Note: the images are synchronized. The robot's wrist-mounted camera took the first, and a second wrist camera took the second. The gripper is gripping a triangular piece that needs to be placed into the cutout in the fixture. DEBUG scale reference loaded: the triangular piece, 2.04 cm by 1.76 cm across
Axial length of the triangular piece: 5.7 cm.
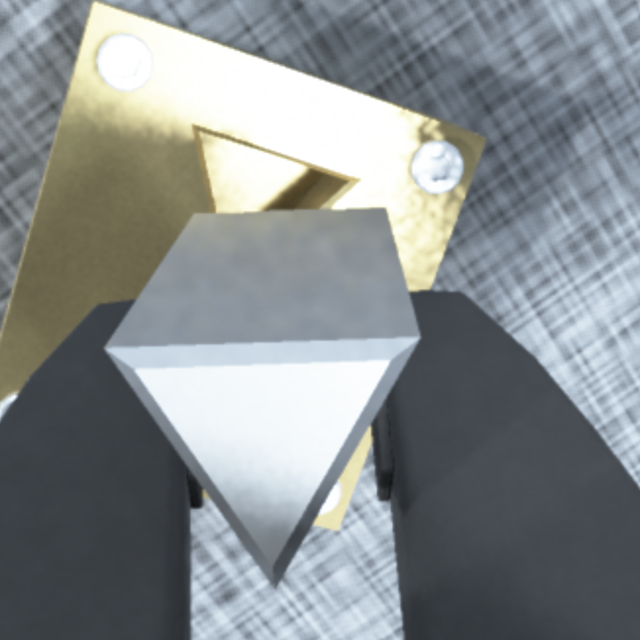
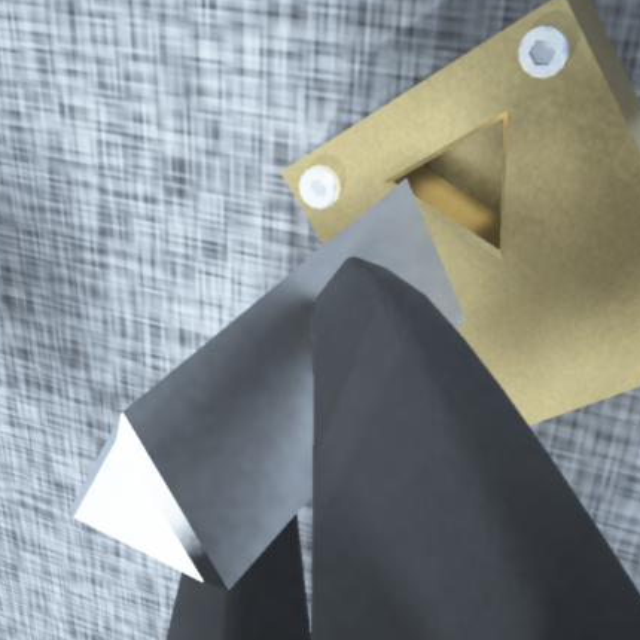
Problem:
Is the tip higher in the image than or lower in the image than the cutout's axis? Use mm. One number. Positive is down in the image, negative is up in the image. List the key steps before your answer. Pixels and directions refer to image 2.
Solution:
Tip at (404, 256), cutout at (462, 186)
Gap along the axis ≈ 29.4 mm
Pushed straight in, it lands at (464, 193)
Its miss has a component of 7.4 px down in the image
Scale that way ≈ 6.26 px/mm
Offset = 7.4 / 6.26 = 1.2 mm
Answer: 1.2

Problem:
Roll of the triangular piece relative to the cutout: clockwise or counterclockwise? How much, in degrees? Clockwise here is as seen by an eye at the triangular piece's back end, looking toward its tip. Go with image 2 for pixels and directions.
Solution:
Counterclockwise, 21 deg

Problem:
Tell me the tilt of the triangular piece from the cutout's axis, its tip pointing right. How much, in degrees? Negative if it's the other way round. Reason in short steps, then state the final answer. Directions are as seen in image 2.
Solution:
Tip at (404, 256)
50 mm back along its center line: (173, 474)
If it were straight, that would be at (230, 438)
The difference has a component of 67.6 px left
At about 9.41 px/mm, that's 67.6 / 9.41 = 7.2 mm
Its back end leans asin(7.2 / 50) = 8° that way, so its tip points right
Answer: 8

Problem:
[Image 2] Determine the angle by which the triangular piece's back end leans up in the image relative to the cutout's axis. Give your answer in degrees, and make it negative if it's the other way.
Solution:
-7

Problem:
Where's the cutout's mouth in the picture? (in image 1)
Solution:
(262, 202)

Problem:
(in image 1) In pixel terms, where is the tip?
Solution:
(292, 262)

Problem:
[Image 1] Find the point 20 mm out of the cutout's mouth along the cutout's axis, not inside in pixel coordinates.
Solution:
(285, 234)

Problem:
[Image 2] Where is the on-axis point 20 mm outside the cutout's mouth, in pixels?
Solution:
(423, 225)

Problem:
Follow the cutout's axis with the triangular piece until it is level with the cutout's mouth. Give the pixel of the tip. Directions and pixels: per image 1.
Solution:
(256, 210)

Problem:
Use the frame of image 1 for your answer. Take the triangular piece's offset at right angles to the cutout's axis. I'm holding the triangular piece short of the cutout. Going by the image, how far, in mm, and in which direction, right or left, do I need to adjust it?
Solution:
0.7 mm, right

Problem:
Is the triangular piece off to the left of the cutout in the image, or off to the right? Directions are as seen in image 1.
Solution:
It's off to the left.

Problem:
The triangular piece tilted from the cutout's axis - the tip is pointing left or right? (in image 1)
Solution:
Right

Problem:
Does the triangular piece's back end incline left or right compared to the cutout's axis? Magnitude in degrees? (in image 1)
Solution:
Left, 11 deg
